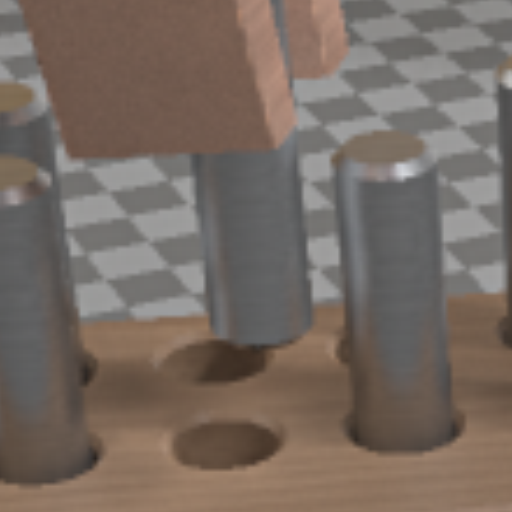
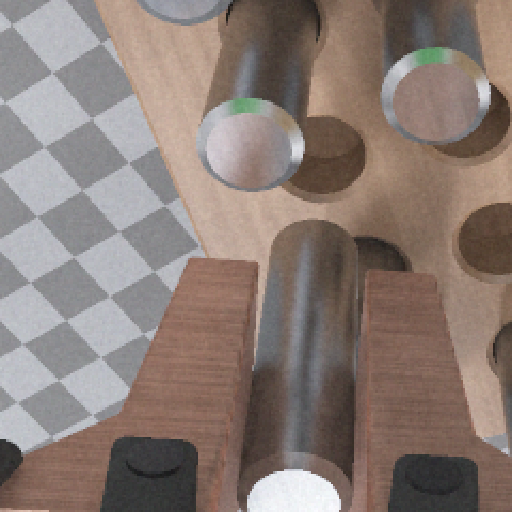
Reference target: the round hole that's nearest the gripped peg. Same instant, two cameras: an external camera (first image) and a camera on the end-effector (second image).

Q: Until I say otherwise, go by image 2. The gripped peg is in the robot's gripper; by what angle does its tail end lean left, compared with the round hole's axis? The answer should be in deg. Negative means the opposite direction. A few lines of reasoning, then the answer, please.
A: Leading end at (314, 251)
30 mm back along its center line: (302, 399)
If it were straight, that would be at (302, 399)
The difference has a component of 0.0 px left
At about 8.83 px/mm, that's 0.0 / 8.83 = 0.0 mm
Its tail end leans asin(0.0 / 30) = 0° that way
=> 0
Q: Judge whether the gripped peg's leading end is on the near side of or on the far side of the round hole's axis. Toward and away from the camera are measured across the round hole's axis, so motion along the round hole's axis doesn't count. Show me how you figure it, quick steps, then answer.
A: Image 2: leading end at (314, 251), round hole at (321, 158)
Image 1: leading end at (263, 331), round hole at (223, 439)
Let g be the gap along the axis, d the offset away from image 2's camera, and s the offset to the right in image 2
s ≈ 0.2 mm
In image 2 it looks 12.5 mm out along the axis: 0.49 g + 0.87 d = 12.5
In image 1 it looks 11.7 mm out along the axis: 0.88 g - 0.17 d + 0.44 s = 11.7
Solving: g = 14.4 mm, d = 6.3 mm
=> far side
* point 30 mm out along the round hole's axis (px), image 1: (195, 198)
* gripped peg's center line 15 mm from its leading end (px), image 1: (250, 208)
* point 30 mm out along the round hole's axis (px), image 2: (310, 280)
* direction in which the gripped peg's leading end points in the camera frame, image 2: [-0.02, -0.47, 0.88]
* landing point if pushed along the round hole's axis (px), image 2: (319, 196)
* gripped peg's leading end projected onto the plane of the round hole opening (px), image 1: (274, 443)
